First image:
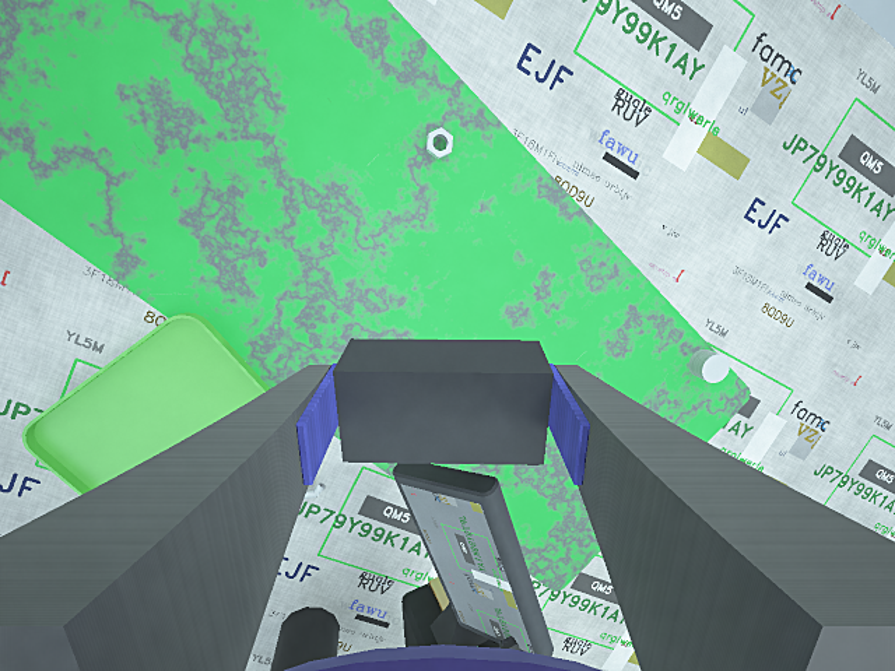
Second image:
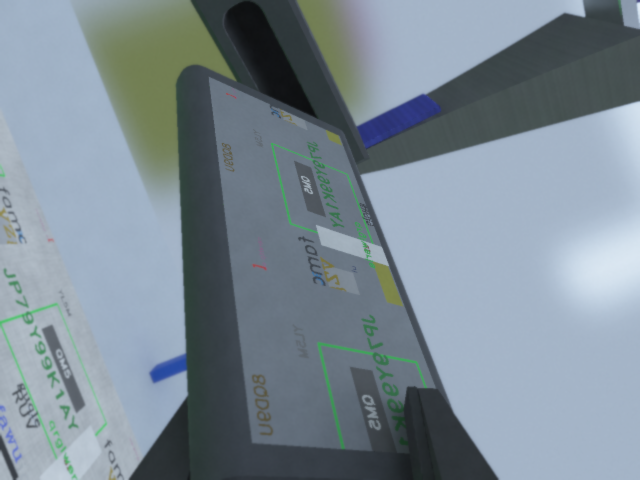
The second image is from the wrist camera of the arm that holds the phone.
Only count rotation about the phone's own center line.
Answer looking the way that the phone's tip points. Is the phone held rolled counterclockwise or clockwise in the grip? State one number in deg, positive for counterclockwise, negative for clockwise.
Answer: -33
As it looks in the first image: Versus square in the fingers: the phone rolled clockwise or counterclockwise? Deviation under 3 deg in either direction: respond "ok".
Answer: Counterclockwise
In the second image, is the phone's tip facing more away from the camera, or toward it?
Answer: Away
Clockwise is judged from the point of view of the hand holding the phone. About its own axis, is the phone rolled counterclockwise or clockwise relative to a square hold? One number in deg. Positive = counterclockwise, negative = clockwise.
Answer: -33
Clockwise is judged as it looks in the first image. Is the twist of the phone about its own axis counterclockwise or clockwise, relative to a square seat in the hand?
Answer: Counterclockwise
